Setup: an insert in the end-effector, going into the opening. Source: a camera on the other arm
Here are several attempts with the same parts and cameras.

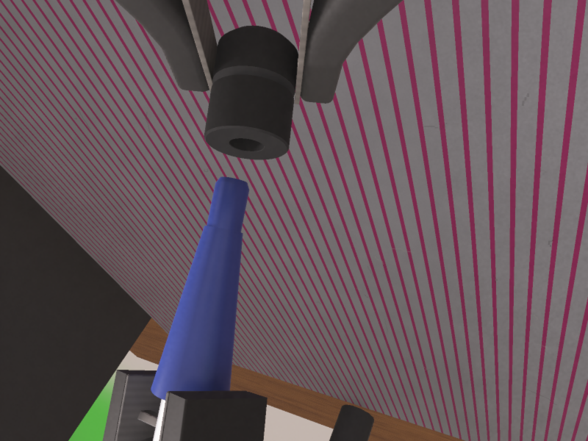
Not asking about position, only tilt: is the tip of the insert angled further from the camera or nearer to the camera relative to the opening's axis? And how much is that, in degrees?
7° nearer
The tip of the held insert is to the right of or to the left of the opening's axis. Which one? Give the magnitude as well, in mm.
2 mm left
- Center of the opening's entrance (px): [246, 145]
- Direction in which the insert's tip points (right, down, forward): [0.18, -0.98, 0.09]
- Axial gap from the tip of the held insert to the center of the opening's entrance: 8 mm

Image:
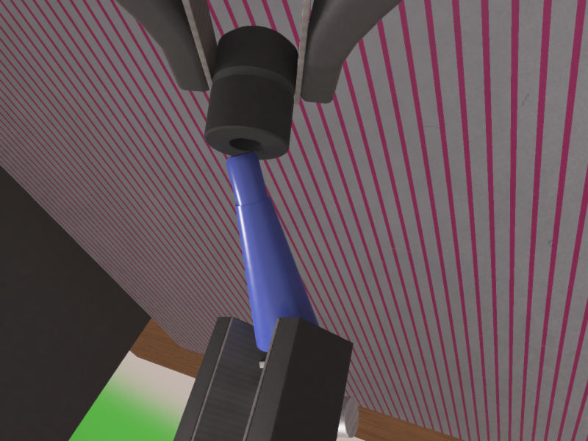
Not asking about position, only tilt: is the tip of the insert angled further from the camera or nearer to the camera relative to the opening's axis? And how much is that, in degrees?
22° nearer
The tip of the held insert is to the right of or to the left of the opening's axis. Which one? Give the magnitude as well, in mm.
1 mm left
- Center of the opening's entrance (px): [246, 145]
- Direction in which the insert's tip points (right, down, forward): [-0.23, -0.95, -0.21]
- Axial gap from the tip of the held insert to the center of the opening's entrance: 2 mm

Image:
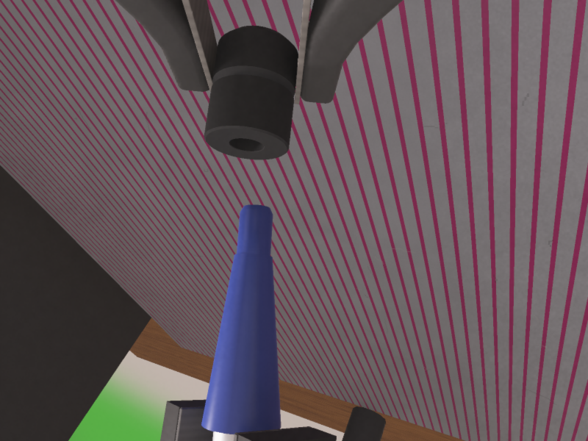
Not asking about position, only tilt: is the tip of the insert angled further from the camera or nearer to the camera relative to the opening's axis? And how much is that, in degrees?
0°
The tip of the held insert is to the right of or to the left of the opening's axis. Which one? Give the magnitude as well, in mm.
4 mm right
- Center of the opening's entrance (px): [246, 145]
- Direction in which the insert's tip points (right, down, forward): [0.05, -0.98, 0.21]
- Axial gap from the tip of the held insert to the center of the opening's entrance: 13 mm

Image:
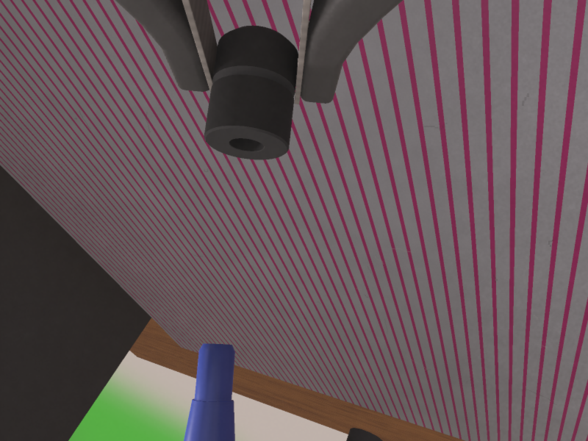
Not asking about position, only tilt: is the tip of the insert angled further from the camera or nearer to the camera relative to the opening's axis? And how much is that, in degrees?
5° further
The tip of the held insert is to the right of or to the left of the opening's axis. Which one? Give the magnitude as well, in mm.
1 mm left
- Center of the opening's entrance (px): [246, 145]
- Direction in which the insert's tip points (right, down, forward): [0.04, -0.96, 0.29]
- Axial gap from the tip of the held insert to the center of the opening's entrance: 42 mm

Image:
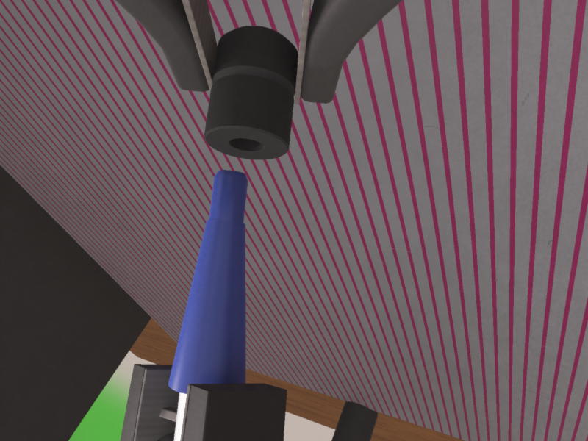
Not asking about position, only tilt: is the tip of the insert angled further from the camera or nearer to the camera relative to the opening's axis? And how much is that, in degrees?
7° nearer
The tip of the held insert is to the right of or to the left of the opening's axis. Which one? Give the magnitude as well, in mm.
2 mm left
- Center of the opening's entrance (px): [246, 145]
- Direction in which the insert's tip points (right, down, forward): [0.10, -0.99, 0.09]
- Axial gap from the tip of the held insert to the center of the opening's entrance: 7 mm

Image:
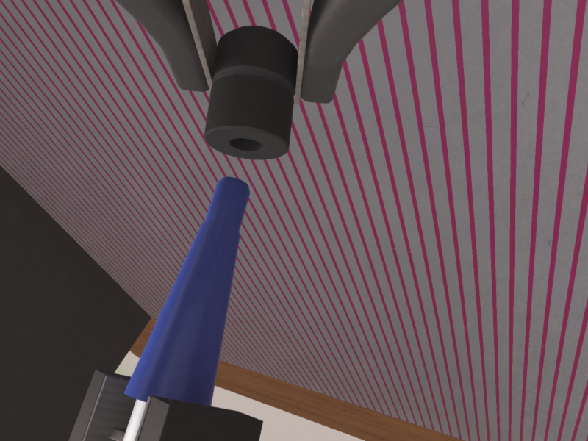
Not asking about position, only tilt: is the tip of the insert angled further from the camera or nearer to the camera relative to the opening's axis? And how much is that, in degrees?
5° further
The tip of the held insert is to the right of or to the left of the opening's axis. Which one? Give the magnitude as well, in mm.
1 mm left
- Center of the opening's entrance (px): [246, 145]
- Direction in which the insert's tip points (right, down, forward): [0.23, -0.92, 0.32]
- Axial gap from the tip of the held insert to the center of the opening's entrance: 9 mm

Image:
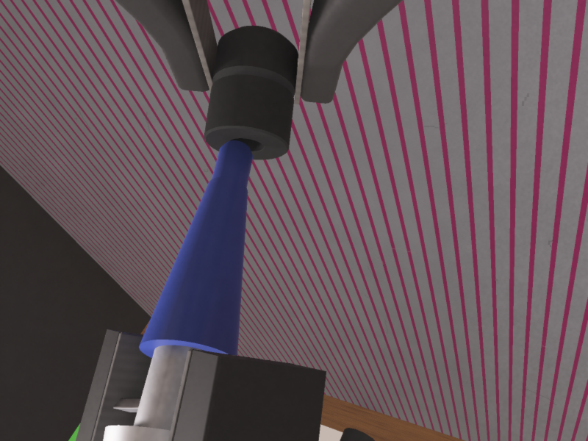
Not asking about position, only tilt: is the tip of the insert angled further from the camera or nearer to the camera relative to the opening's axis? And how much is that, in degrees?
20° further
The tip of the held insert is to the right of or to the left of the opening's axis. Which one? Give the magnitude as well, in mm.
2 mm left
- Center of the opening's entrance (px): [246, 145]
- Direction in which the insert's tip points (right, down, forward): [0.11, -0.83, 0.54]
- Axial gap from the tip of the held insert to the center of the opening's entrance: 2 mm

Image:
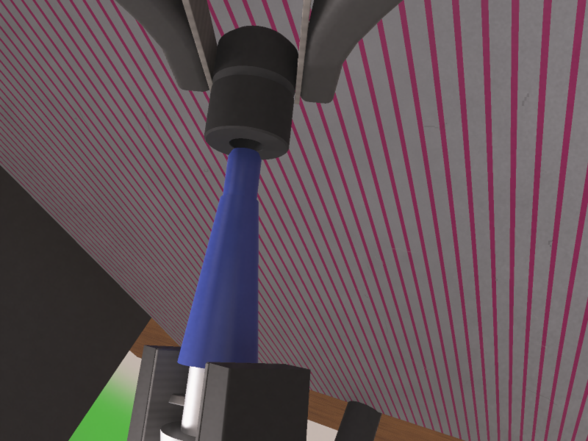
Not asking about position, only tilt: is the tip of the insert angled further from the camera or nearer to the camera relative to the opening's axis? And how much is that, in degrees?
0°
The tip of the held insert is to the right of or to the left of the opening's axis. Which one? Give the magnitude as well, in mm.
0 mm
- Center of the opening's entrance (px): [246, 145]
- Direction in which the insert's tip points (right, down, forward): [0.10, -0.97, 0.21]
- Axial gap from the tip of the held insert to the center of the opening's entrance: 2 mm
